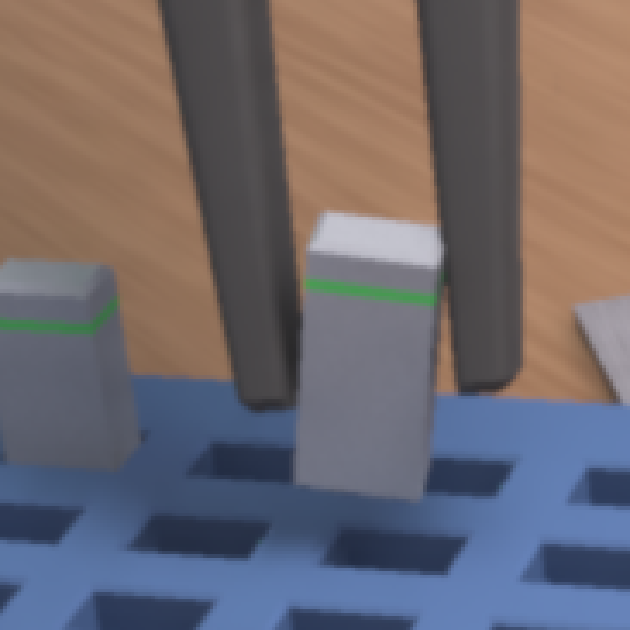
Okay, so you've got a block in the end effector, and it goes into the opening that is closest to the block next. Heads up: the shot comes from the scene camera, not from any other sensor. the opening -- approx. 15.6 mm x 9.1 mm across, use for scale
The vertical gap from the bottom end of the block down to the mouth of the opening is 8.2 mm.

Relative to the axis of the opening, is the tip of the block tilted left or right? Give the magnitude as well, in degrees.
Left, 9°
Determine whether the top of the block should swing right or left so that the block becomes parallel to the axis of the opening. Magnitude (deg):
Left, 9°
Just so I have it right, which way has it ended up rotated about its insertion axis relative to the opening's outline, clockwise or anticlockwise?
Anticlockwise
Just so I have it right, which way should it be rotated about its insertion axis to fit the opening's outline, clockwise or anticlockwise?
Clockwise
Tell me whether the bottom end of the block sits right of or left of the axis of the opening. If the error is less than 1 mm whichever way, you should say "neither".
Left
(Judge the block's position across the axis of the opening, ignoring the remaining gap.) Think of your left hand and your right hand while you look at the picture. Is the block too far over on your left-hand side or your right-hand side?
It's too far over on the left-hand side.
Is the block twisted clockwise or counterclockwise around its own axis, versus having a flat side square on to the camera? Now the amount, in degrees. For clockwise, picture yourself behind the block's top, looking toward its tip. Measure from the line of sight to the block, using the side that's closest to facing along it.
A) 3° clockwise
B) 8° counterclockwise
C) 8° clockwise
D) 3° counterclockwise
C
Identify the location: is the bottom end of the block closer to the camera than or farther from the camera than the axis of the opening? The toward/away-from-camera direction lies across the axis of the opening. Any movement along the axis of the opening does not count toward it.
Farther
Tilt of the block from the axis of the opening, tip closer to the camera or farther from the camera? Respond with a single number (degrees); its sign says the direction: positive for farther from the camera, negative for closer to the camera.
6
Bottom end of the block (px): (361, 480)
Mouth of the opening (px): (392, 547)
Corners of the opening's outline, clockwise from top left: (343, 523), (468, 532), (442, 572), (315, 562)
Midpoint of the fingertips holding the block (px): (382, 397)
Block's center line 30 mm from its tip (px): (376, 256)
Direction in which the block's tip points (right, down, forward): [-0.08, 0.89, 0.46]
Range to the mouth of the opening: 43.0 cm
